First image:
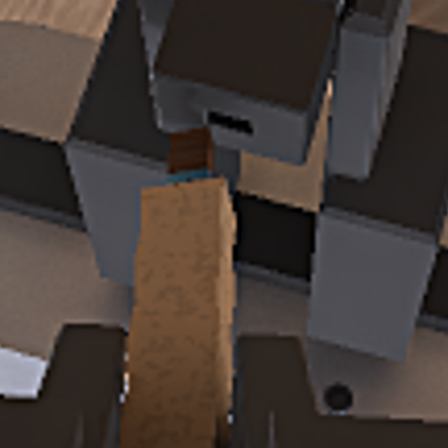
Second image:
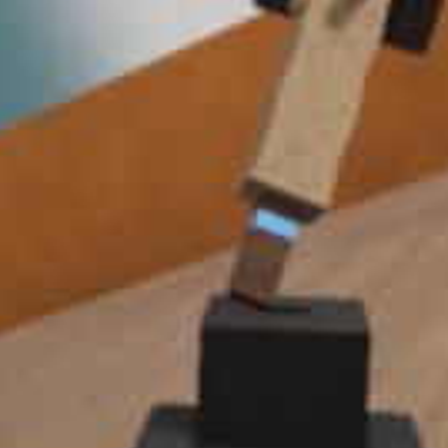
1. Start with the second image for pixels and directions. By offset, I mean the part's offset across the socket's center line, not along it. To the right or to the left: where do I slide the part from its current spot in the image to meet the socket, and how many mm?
To the right, 3.9 mm

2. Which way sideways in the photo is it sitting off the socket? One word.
left

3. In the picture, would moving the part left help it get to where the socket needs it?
No

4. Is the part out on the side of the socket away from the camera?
No

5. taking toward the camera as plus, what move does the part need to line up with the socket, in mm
-3.6 mm

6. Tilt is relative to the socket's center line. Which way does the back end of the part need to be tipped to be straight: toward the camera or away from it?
The back end needs to be tipped toward the camera.

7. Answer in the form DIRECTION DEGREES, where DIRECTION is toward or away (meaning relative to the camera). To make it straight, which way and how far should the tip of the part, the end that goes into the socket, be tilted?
away 31.5

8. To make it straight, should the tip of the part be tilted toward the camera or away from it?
The tip should be tilted 31.5° away from the camera.

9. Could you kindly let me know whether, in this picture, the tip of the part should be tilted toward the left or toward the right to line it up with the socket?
The tip should be tilted toward the right.
